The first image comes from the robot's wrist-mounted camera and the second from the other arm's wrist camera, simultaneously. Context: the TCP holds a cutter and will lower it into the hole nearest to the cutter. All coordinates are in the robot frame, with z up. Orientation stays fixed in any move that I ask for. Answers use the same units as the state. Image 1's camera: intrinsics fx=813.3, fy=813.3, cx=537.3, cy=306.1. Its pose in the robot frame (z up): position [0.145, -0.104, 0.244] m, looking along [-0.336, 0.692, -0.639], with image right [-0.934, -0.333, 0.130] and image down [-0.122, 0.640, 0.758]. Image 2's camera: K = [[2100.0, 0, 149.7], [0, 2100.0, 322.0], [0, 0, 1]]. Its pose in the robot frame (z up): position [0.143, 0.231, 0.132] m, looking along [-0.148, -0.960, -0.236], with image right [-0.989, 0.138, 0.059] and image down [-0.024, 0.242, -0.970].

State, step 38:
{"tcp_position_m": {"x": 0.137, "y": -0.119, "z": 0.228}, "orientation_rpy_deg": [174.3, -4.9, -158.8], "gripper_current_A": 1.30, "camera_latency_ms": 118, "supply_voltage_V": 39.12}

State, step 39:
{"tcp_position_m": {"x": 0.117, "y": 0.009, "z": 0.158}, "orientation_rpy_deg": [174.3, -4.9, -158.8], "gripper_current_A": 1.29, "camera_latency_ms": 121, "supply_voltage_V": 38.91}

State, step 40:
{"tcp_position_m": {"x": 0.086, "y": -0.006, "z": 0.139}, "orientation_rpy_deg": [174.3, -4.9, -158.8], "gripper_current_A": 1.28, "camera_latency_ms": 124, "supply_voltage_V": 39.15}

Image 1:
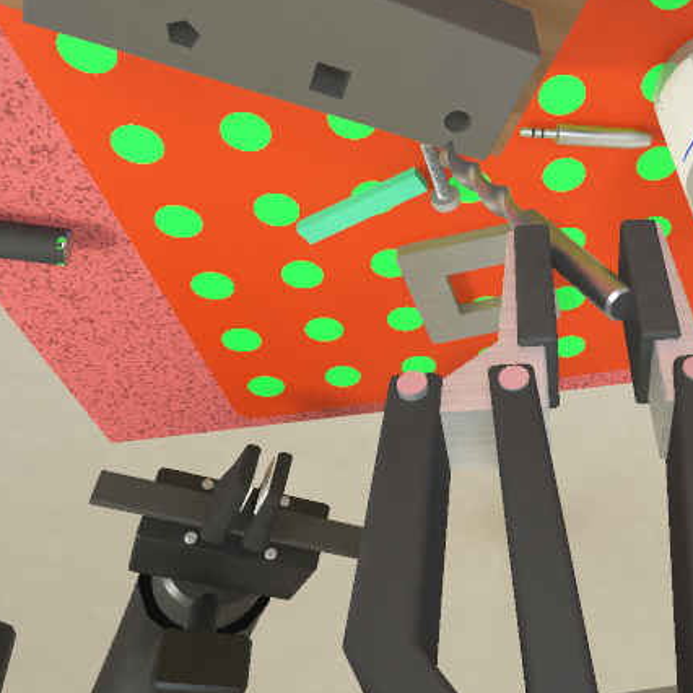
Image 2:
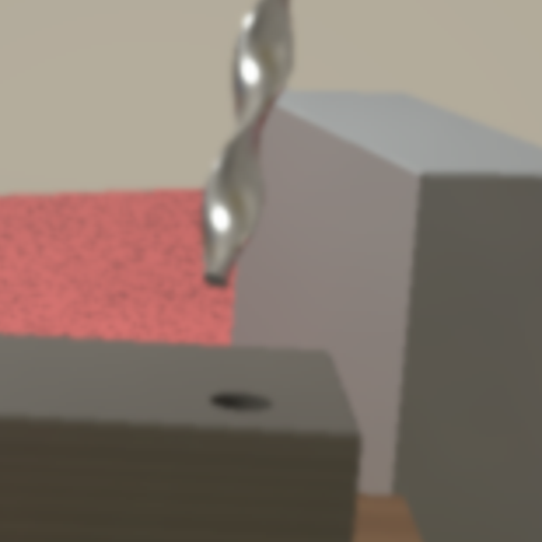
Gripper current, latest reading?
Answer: 1.28 A
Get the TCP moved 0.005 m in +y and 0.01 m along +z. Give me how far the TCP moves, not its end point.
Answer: {"x": 0.000, "y": 0.005, "z": 0.010}
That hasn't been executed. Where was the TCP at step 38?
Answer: {"x": 0.137, "y": -0.119, "z": 0.228}
